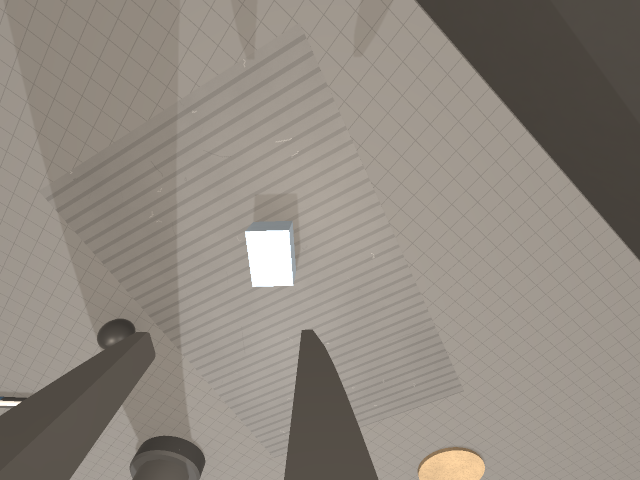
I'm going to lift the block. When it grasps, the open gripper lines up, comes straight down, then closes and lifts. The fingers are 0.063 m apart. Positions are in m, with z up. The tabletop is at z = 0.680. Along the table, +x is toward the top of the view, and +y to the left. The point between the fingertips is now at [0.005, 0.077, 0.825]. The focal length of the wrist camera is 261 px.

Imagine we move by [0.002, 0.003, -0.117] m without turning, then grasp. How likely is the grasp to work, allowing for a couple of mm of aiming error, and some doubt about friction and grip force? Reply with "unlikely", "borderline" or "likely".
borderline

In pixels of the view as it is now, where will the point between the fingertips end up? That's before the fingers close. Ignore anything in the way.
[270, 242]

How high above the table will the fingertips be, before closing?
0.028 m

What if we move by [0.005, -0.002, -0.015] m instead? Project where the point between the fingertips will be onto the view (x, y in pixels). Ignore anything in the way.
[241, 311]

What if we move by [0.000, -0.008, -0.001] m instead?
[245, 340]
